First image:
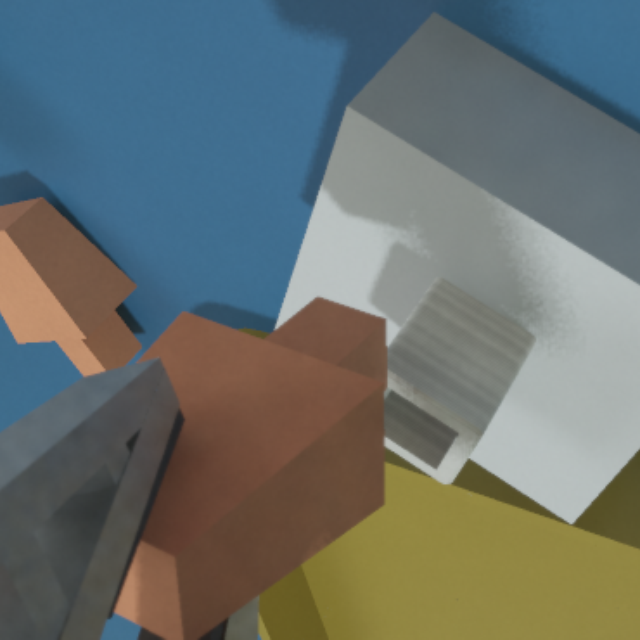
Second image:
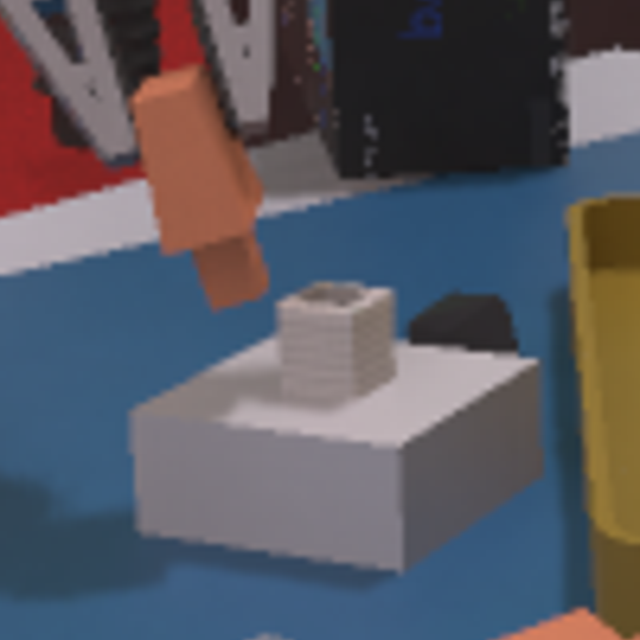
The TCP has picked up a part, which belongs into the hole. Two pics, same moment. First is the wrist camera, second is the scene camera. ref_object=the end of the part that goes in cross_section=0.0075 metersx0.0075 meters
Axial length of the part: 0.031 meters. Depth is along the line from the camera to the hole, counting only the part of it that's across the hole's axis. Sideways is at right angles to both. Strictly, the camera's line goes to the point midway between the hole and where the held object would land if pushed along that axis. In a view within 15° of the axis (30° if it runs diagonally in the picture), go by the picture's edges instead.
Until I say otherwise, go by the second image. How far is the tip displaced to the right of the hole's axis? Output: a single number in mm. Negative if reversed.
-13

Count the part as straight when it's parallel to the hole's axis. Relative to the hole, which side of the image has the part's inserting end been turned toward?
Right

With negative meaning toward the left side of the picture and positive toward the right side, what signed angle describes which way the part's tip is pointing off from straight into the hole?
+15°

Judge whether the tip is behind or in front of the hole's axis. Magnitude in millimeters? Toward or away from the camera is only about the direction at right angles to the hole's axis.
2 mm in front

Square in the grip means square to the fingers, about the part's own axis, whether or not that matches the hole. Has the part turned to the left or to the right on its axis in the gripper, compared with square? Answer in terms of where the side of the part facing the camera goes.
Left

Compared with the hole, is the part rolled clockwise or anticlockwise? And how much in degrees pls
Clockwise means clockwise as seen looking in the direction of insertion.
25° anticlockwise

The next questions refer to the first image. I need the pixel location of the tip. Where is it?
(354, 341)

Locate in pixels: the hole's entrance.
(412, 429)

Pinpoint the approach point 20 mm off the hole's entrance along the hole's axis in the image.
(300, 606)

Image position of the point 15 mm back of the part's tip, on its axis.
(251, 432)

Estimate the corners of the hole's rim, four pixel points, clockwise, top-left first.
(386, 386), (459, 433), (436, 470), (367, 425)

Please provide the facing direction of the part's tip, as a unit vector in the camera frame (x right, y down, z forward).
[0.47, -0.33, 0.82]

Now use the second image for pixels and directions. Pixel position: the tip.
(241, 296)

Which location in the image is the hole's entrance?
(334, 296)

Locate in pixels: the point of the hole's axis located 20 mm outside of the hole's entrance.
(326, 156)

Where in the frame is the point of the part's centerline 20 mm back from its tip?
(194, 161)

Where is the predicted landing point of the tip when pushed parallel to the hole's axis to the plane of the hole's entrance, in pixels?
(241, 305)

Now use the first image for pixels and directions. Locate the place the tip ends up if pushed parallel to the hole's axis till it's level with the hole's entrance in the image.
(360, 331)

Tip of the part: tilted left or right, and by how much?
Right by 8°
